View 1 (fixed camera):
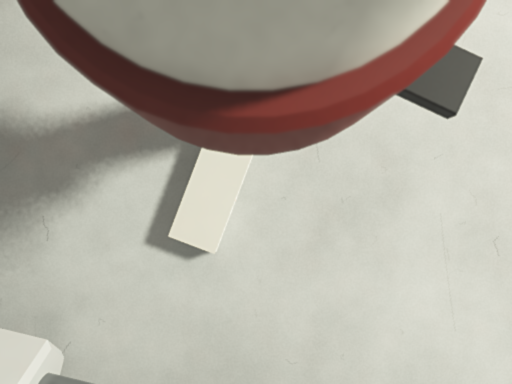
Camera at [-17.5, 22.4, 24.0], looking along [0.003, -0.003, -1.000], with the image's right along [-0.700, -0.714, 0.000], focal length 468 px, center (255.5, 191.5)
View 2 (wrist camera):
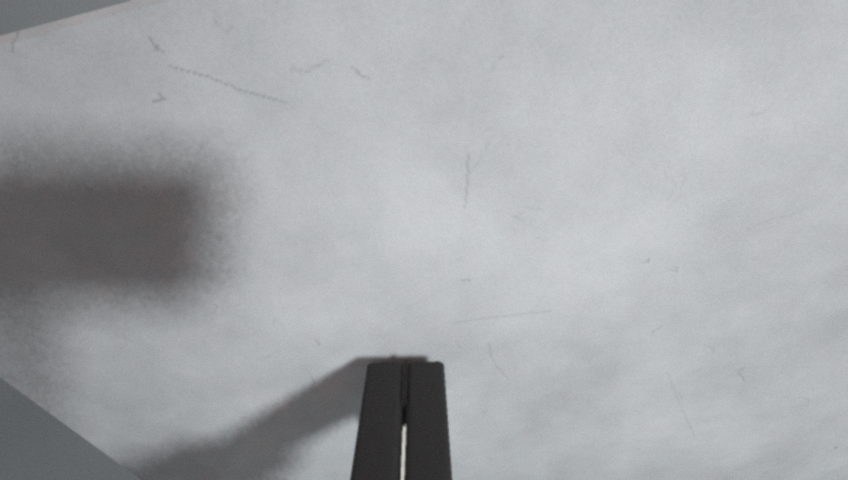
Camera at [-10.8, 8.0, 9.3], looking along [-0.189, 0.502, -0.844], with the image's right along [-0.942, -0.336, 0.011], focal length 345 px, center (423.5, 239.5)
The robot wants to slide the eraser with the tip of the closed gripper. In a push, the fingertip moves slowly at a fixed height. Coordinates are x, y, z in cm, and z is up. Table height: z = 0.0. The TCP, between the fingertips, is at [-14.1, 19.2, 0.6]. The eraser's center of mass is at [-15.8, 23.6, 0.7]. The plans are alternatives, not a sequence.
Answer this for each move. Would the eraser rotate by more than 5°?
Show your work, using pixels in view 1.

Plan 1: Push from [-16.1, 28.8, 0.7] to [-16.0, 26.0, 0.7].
Center of mass: [214, 187]
Path: [144, 264] to [182, 223]
The line of the push goes through the center of mass.
That leaves almost no lever to turn it.
Answer: No.

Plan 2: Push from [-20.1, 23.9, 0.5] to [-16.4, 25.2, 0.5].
Center of mass: [214, 187]
Path: [272, 252] to [200, 218]
Looking along the push, its line passes 1.7 cm left of the center of mass.
Pushing on the left turns it clockwise.
Answer: Yes.

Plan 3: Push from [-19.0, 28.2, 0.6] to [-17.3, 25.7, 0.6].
Center of mass: [214, 187]
Path: [195, 296] to [205, 236]
The line of the push goes through the center of mass.
That leaves almost no lever to turn it.
Answer: No.

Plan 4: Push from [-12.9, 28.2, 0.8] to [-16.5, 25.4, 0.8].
Center of mass: [214, 187]
Path: [108, 210] to [199, 222]
Looking along the push, its line passes 1.8 cm right of the center of mass.
Pushing on the right turns it counterclockwise.
Answer: Yes.

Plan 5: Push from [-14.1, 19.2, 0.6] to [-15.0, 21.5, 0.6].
Center of mass: [214, 187]
Path: [254, 100] to [233, 145]
The line of the push goes through the center of mass.
That leaves almost no lever to turn it.
Answer: No.
